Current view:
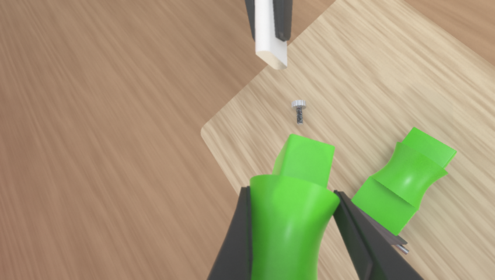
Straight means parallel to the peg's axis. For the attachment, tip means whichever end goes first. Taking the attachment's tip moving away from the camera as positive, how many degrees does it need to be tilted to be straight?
-16.4°
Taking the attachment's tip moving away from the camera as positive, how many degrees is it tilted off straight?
16.4°
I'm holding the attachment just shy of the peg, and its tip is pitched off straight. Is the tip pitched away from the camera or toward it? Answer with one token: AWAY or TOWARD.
AWAY
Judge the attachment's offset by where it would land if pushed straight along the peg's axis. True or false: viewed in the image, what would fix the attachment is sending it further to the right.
False
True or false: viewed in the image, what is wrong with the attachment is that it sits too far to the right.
True
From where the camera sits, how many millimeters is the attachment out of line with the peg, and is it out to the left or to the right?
10.6 mm, to the right
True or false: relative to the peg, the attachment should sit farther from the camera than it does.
False
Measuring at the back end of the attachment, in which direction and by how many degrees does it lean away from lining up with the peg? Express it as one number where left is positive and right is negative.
+14.7°
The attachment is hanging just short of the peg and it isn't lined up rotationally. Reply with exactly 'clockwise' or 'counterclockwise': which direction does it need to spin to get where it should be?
counterclockwise
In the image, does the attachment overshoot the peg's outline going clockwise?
Yes.
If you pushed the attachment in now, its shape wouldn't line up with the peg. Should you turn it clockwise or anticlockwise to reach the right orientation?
Turn it anticlockwise.
